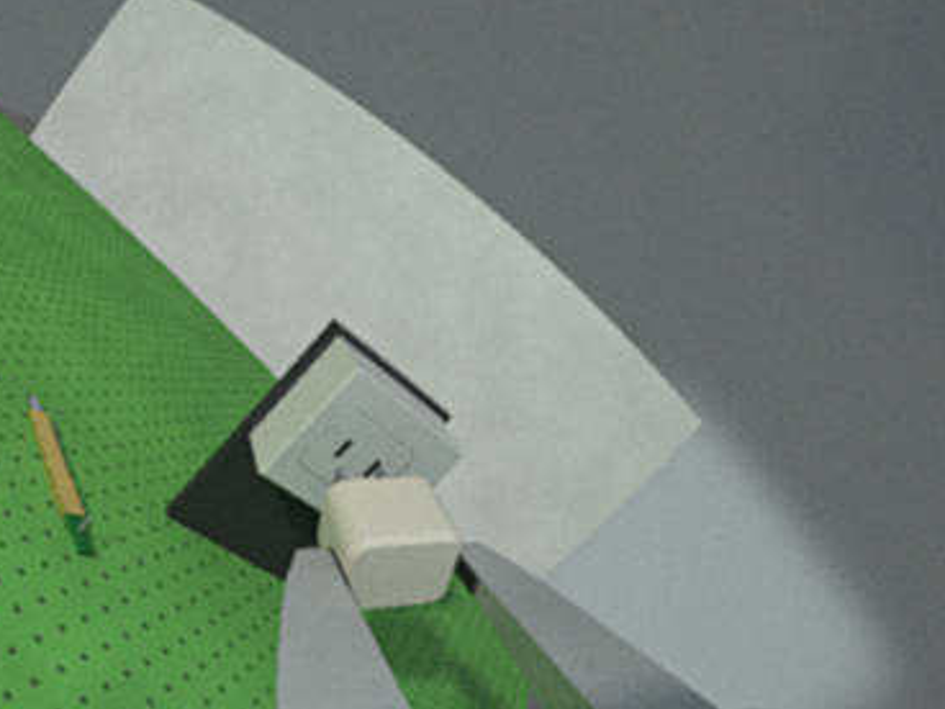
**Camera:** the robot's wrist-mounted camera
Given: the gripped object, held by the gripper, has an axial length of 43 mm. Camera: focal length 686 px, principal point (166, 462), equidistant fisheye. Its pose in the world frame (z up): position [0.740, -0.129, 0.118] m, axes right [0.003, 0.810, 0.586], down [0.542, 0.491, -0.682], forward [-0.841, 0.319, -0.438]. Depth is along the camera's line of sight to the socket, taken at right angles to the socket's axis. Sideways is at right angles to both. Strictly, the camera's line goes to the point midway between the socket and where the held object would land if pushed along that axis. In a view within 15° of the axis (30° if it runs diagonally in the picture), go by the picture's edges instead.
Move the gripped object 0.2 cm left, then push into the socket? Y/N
No. That move goes the wrong way. Twist the gripped object 37° clockwise, as seen from its rear end. Shift the gripped object 0.2 cm right. Then push it straight in.
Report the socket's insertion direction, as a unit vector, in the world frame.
[-1.00, -0.02, 0.00]
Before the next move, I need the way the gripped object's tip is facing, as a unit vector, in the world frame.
[-1.00, -0.06, 0.00]
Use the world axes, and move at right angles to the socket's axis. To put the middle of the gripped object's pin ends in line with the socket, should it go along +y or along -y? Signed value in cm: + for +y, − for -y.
0.1
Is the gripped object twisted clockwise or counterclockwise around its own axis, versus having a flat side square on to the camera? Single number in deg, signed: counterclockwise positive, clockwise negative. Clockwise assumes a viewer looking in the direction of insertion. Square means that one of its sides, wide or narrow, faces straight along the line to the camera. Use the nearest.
-28
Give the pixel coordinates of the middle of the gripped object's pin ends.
(357, 475)
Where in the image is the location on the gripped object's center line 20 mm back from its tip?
(376, 518)
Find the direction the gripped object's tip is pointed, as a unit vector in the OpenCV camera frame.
[-0.05, -0.57, 0.82]
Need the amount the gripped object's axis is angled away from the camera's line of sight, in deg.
40
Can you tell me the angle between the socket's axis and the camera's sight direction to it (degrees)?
37
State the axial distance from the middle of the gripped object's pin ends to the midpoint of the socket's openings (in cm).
0.7
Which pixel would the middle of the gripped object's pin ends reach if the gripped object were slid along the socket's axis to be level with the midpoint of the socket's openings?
(351, 462)
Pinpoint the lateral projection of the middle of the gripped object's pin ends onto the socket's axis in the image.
(363, 472)
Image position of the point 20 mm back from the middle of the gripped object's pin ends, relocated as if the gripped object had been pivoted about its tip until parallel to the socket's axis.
(374, 517)
